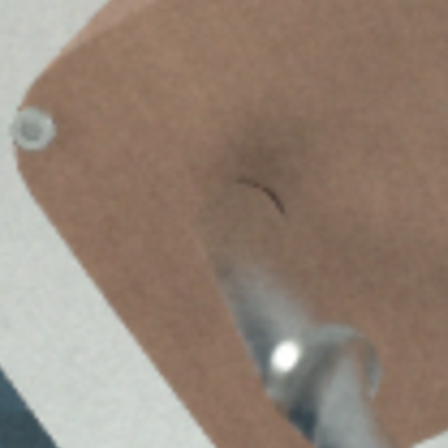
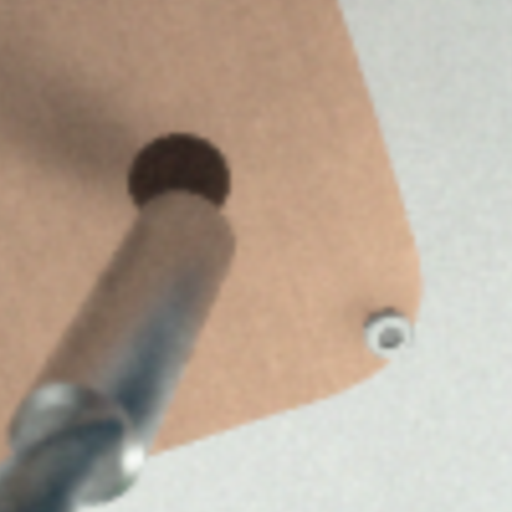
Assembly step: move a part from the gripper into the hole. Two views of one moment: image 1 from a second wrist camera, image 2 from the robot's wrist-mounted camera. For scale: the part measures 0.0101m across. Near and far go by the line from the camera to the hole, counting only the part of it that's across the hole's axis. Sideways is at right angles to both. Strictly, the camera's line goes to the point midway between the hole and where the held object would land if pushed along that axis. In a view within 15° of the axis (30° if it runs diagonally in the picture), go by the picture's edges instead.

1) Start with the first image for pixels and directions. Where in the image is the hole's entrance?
(243, 221)
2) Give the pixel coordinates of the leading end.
(234, 222)
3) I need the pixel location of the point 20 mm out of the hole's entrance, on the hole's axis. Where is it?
(226, 293)
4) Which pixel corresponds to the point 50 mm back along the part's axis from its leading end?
(355, 430)
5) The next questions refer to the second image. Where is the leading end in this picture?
(185, 237)
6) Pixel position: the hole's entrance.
(179, 182)
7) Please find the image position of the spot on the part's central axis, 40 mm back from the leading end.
(76, 442)
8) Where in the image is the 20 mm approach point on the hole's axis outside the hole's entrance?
(202, 262)
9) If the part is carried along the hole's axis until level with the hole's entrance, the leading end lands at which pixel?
(177, 209)
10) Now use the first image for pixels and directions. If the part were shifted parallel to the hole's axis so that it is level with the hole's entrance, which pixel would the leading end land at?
(240, 198)
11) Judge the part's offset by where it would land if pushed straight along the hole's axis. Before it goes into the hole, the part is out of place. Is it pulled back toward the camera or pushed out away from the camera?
Pulled back
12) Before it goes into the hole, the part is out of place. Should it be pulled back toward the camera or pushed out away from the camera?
Pushed out
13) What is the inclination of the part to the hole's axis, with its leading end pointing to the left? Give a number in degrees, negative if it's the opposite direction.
16
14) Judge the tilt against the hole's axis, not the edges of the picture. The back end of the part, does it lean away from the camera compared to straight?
No
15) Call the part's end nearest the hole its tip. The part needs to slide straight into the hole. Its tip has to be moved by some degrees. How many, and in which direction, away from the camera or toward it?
7 degrees, toward the camera.
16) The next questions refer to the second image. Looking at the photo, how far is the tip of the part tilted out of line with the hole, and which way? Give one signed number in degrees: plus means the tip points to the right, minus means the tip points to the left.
16°
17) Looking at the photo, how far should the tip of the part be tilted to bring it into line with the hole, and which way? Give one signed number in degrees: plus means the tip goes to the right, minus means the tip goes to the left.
-16°
